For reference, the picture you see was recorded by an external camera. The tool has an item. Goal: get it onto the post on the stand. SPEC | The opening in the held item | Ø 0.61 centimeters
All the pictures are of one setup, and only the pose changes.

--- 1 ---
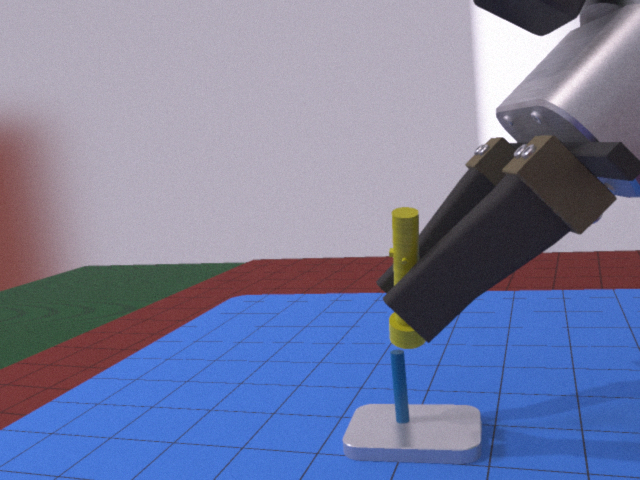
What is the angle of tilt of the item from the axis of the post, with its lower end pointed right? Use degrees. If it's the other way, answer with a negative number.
-2.4
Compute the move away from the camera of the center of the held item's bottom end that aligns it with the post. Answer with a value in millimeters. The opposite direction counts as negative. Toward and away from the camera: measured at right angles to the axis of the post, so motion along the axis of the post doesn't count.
-2.3
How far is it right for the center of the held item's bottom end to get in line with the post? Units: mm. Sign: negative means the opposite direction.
-4.9
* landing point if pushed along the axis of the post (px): (409, 349)
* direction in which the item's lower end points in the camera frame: [0.09, 0.87, 0.49]

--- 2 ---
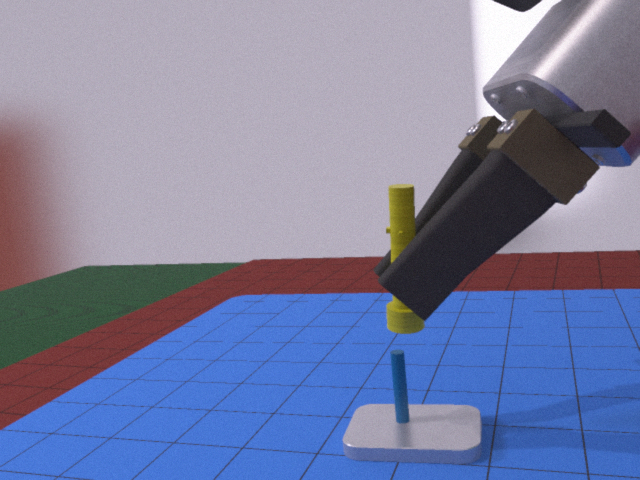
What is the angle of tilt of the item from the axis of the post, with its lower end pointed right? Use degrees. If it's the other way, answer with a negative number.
-2.5
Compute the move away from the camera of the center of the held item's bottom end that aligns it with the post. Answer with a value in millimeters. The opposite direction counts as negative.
0.4
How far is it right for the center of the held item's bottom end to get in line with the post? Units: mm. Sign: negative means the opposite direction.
-4.4
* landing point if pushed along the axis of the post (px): (407, 351)
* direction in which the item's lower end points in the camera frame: [0.07, 0.97, 0.25]

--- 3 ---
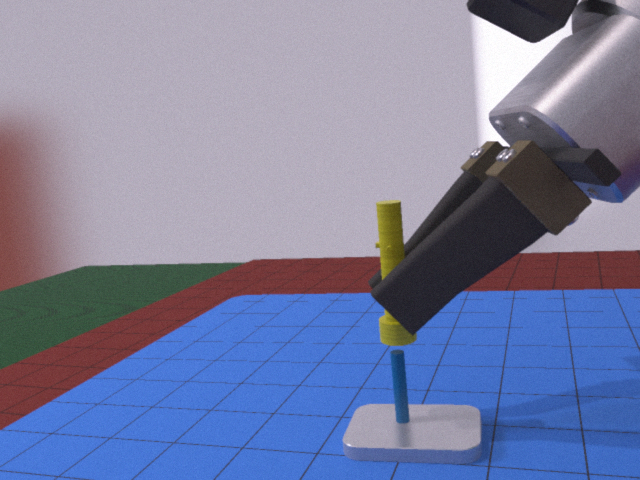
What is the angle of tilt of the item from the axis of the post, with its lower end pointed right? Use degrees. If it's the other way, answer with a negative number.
-0.5
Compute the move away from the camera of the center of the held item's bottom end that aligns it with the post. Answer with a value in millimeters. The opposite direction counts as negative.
-4.4
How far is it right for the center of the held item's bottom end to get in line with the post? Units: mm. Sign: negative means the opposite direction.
-1.1
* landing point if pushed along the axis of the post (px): (399, 348)
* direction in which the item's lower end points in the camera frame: [0.10, 0.98, 0.20]

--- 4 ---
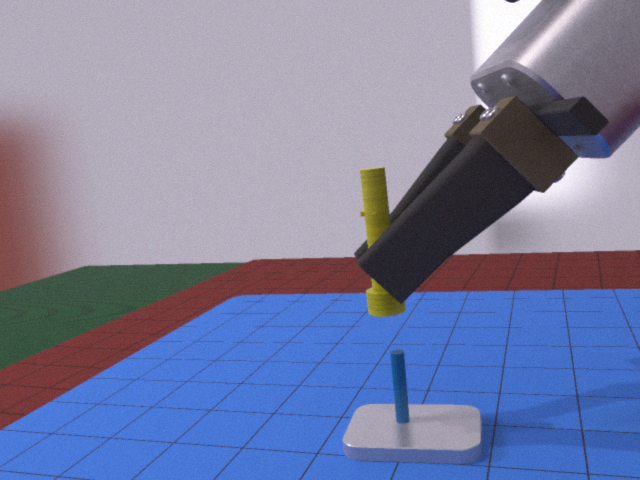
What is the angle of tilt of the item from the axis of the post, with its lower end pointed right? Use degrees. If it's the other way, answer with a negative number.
1.0
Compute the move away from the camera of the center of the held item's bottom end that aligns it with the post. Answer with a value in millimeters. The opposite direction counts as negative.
0.9
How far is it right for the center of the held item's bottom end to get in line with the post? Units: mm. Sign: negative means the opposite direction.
2.6
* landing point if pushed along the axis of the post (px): (390, 353)
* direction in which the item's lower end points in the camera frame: [0.12, 0.98, 0.15]
